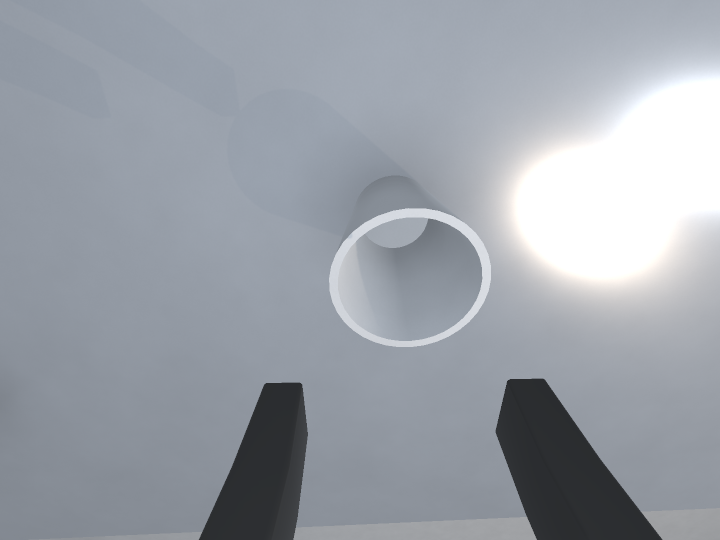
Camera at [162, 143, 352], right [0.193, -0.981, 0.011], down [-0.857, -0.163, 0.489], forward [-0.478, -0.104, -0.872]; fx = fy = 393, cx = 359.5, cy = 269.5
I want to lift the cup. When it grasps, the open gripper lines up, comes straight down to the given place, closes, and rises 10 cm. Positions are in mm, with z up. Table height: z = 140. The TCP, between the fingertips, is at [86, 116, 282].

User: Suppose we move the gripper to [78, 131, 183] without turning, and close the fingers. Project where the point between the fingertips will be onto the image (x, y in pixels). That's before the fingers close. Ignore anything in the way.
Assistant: [347, 252]

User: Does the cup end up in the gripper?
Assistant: Yes

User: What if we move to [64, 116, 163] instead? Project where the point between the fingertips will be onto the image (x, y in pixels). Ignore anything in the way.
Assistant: [370, 262]

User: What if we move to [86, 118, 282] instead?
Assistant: [395, 408]

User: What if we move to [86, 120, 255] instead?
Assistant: [380, 340]

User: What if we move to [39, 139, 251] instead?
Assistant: [304, 422]
